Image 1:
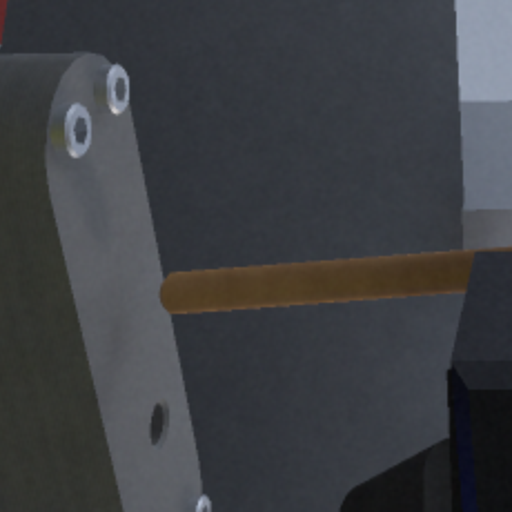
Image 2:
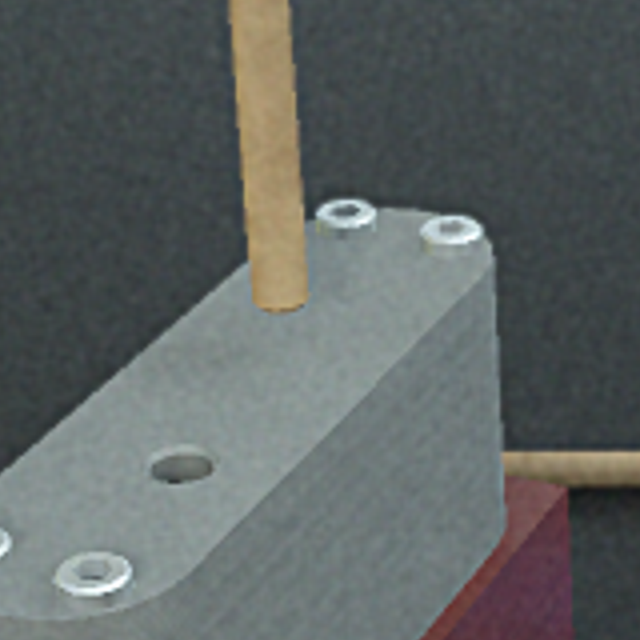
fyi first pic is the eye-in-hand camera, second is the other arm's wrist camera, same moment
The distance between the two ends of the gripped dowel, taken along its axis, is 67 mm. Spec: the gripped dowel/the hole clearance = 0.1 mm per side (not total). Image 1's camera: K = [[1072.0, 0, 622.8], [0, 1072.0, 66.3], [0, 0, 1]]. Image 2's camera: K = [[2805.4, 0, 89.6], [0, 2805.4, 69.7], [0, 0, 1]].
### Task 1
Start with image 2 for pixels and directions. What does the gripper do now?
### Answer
Swing the gripped dowel's tail end 5° closer to the camera, pivoting on its leading end. Shift the gripped dowel 8.9 mm left and 16.9 mm closer to the camera. Then push it straight in.
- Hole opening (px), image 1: (160, 424)
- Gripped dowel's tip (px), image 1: (165, 293)
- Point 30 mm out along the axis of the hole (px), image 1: (411, 415)
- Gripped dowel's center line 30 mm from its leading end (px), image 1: (430, 273)
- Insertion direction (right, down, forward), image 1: [-1.00, 0.02, -0.04]
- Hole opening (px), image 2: (180, 463)
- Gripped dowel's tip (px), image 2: (281, 307)
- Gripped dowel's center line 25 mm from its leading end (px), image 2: (259, 10)
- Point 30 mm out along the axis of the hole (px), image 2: (146, 99)
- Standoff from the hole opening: 4.1 mm
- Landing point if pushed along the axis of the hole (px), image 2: (284, 352)
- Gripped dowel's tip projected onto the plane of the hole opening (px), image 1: (128, 294)
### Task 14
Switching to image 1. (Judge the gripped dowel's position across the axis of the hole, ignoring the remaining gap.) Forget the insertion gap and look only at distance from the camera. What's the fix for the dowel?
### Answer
Move it away from the camera.
